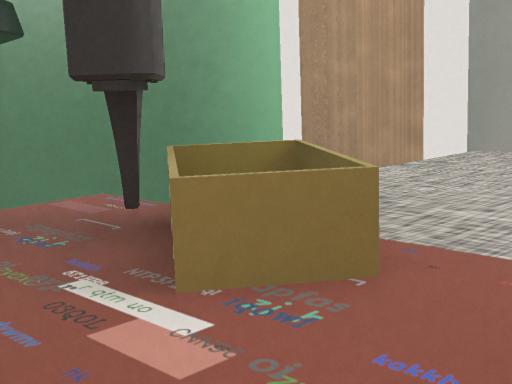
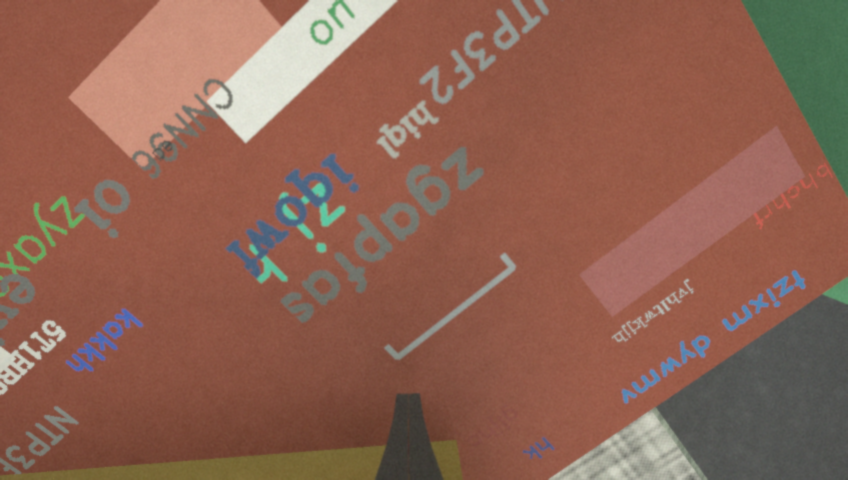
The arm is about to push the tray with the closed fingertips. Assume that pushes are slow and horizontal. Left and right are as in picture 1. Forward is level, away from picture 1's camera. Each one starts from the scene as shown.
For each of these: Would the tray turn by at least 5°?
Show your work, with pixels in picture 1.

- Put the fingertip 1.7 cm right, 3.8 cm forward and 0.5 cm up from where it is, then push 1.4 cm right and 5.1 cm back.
Center of mass: (252, 210)
Path: (167, 190) to (177, 202)
Looking along the push, its line passes 3.4 cm right of the center of mass.
Pushing on the right turns it counterclockwise.
Answer: Yes

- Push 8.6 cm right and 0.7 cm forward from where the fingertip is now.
Center of mass: (252, 210)
Path: (132, 208) to (266, 201)
Looking along the push, its line passes 6.2 cm left of the center of mass.
Pushing on the left turns it clockwise.
Answer: Yes

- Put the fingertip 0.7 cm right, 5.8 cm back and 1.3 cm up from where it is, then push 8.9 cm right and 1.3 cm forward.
Center of mass: (252, 210)
Path: (123, 203) to (285, 193)
Looking along the push, its line passes 0.8 cm left of the center of mass.
Pushing on the left turns it clockwise.
Answer: Yes

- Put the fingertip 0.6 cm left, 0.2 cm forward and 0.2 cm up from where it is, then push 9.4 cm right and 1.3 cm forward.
Center of mass: (252, 210)
Path: (123, 204) to (269, 195)
Looking along the push, its line passes 6.9 cm left of the center of mass.
Pushing on the left turns it clockwise.
Answer: Yes

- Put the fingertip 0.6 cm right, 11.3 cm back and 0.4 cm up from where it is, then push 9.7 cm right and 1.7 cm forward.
Center of mass: (252, 210)
Path: (99, 243) to (306, 227)
Looking along the push, its line passes 4.4 cm right of the center of mass.
Pushing on the right turns it counterclockwise.
Answer: Yes

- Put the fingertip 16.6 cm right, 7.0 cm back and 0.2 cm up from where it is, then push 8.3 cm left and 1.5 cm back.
Center of mass: (252, 210)
Path: (420, 216) to (263, 228)
Looking along the push, its line passes 3.0 cm left of the center of mass.
Pushing on the left turns it clockwise.
Answer: Yes
